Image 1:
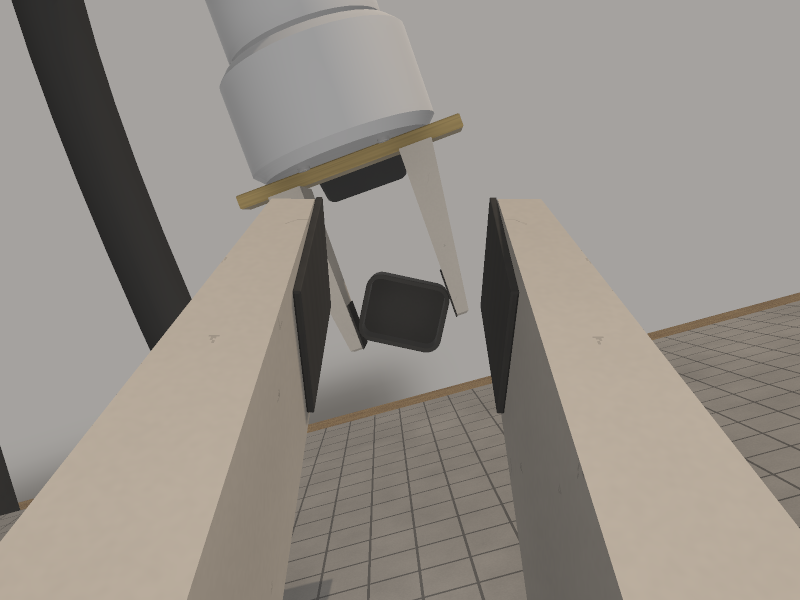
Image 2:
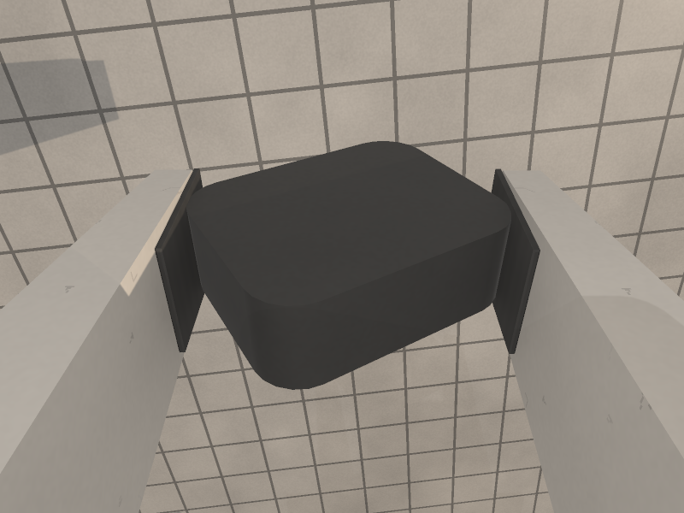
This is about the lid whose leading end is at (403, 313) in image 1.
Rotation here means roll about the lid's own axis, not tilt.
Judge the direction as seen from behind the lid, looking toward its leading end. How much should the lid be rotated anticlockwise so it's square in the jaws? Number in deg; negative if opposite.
-31.8
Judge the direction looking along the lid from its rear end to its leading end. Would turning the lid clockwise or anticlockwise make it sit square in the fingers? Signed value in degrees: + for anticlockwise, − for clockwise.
-31.8
